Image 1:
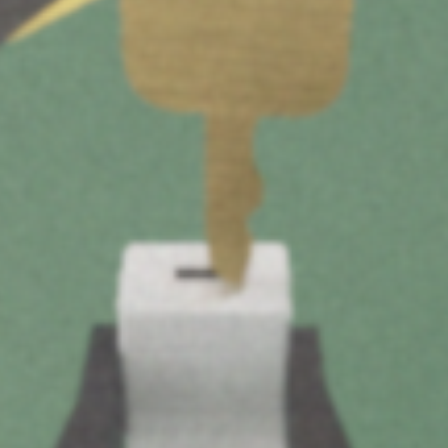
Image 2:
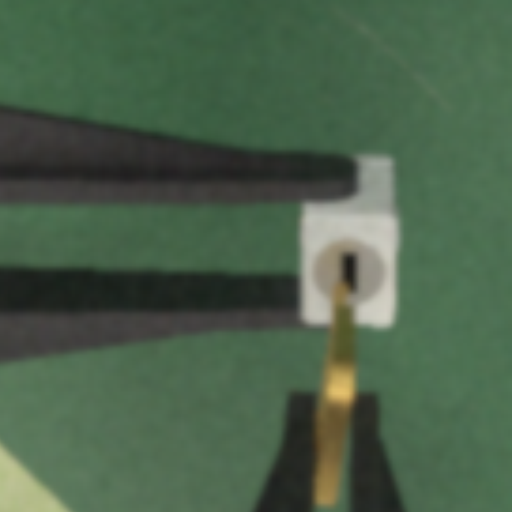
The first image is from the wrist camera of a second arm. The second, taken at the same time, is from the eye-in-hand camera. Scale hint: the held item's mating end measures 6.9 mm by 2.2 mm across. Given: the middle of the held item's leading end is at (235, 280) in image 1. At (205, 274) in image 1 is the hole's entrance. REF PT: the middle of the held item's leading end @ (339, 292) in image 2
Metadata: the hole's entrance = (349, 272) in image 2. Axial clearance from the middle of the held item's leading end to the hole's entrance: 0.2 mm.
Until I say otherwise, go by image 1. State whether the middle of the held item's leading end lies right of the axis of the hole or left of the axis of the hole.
Right

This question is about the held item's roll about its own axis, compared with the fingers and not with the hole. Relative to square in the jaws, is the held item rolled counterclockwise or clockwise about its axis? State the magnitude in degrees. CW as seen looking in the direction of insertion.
7° clockwise

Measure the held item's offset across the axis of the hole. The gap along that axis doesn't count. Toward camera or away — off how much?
1.7 mm toward the camera.

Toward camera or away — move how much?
1.7 mm away from the camera.
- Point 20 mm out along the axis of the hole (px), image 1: (203, 127)
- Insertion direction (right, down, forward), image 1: [0.01, 0.82, 0.57]
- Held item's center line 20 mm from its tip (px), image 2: (336, 350)
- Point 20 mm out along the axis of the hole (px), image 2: (347, 329)
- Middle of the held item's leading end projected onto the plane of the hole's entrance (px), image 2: (339, 292)
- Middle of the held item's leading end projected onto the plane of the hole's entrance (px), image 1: (235, 281)

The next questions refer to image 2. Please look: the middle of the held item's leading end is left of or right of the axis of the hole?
Left

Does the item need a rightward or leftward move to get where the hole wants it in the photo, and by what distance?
Rightward, 1.6 mm
